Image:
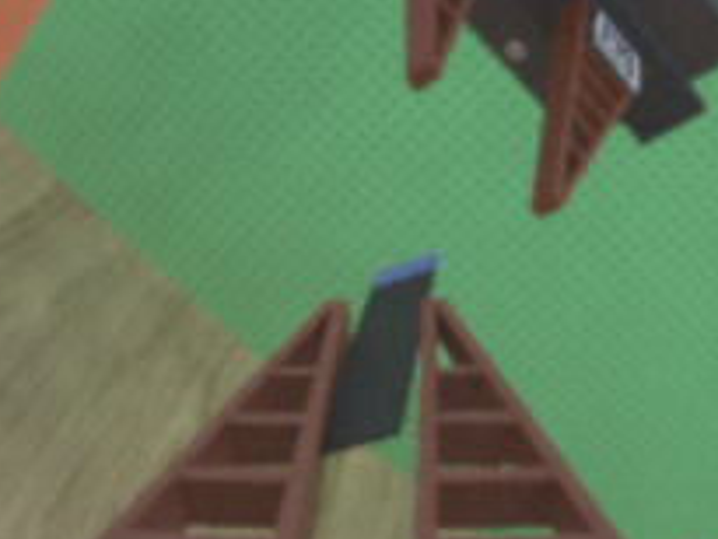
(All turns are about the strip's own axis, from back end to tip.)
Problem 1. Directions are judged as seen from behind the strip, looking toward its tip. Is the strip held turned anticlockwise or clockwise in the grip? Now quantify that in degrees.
20° anticlockwise

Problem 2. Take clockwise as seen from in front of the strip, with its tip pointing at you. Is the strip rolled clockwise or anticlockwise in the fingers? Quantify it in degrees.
20° clockwise

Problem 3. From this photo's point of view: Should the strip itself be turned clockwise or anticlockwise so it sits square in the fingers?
Clockwise
